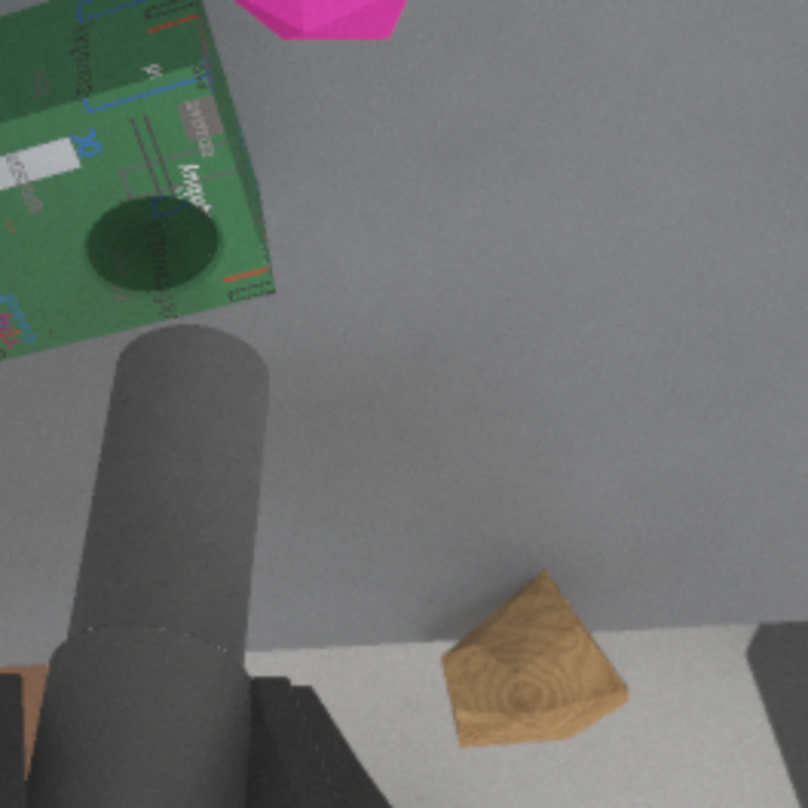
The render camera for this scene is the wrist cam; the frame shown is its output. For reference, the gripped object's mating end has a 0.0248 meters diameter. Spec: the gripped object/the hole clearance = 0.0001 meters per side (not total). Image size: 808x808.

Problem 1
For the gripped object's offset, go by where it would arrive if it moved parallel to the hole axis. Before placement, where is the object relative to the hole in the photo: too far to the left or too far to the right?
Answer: It's too far to the right.
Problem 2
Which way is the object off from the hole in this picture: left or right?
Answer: right
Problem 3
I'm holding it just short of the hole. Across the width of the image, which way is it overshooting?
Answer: To the right.
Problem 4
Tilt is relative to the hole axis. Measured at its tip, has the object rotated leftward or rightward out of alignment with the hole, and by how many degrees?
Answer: Rightward, 10.0°
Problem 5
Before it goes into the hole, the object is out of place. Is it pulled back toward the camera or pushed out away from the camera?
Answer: Pulled back
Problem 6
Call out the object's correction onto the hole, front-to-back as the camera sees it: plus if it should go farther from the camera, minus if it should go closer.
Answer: +15.4 mm
